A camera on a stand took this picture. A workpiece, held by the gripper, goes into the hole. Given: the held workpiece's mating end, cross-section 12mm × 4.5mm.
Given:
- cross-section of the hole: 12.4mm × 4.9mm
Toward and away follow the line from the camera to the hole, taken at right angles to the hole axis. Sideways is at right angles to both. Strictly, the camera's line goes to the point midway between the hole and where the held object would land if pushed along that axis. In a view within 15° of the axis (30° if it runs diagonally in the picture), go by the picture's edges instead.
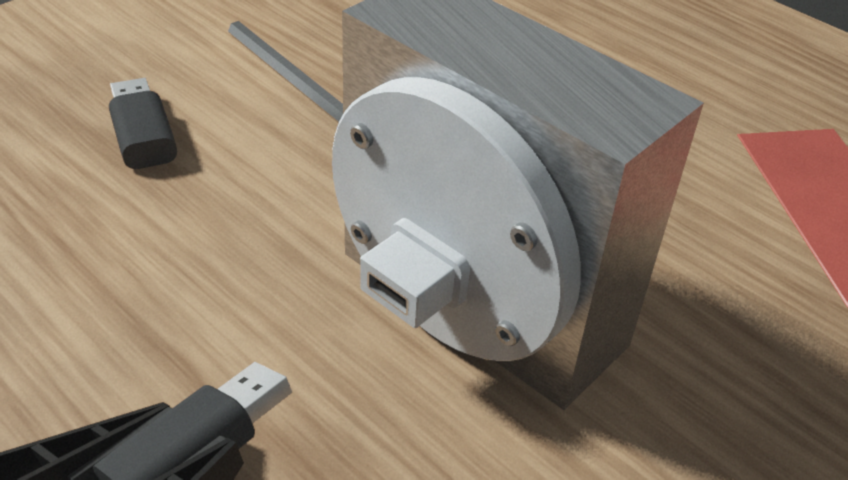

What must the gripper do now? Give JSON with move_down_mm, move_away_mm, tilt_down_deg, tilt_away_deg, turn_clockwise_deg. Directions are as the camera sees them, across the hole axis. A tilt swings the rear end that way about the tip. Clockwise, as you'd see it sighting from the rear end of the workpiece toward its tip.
{"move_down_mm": 0.0, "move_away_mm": 0.1, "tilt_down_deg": -1, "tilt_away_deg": -1, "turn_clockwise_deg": 22}
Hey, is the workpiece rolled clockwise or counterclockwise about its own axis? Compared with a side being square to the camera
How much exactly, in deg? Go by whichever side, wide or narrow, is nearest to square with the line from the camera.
Clockwise, 35.0°
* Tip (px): (274, 376)
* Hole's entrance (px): (387, 293)
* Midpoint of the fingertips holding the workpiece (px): (201, 431)
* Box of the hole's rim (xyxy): [369, 272, 406, 313]
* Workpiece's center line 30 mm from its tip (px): (159, 463)
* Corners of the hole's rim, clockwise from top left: (369, 272), (406, 299), (406, 313), (369, 287)
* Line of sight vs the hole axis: 59.7°
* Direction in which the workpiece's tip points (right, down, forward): [0.68, -0.50, 0.54]
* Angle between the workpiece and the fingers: 2.7°
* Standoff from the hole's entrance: 35.4 mm
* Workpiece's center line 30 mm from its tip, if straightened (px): (159, 461)
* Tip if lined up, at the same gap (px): (273, 376)
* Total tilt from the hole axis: 1.4°
